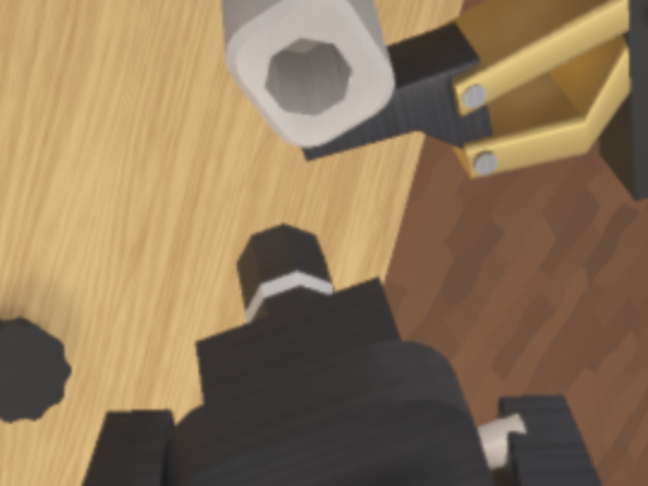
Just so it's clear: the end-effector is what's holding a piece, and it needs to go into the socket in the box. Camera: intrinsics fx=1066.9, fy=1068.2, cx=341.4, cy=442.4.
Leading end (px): [281, 260]
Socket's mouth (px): [308, 79]
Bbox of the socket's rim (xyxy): [265, 40, 350, 116]
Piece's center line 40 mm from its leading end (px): [323, 434]
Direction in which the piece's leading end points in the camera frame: [-0.18, -0.69, 0.70]
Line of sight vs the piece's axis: 35 deg
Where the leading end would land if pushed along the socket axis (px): [267, 146]
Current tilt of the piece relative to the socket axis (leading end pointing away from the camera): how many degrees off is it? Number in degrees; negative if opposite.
+5
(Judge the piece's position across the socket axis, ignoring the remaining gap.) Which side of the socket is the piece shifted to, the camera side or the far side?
The far side, 11.8 mm.
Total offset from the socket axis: 14.5 mm
